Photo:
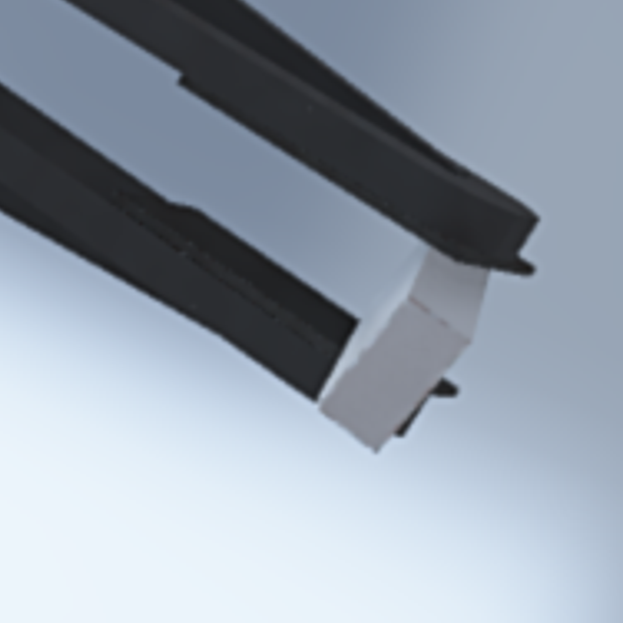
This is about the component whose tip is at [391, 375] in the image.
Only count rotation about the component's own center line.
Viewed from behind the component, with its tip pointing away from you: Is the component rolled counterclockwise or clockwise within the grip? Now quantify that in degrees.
counterclockwise, 7°
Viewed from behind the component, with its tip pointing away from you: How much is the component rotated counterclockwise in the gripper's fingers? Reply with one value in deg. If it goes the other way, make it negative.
7
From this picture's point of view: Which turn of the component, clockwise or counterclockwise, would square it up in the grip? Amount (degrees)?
counterclockwise, 7°
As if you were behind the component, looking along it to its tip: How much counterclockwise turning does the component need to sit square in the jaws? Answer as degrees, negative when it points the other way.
-7
